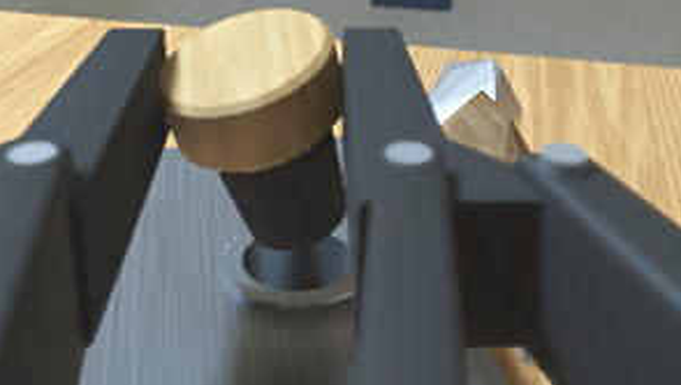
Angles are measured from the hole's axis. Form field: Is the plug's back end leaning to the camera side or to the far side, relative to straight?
The back end leans 11° to the camera side.
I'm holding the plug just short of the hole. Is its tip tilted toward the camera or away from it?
Away from the camera.
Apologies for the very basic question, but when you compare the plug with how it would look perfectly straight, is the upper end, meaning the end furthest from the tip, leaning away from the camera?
No
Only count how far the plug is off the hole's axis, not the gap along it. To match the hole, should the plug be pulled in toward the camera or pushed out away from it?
Pushed out
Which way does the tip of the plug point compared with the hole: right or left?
Right
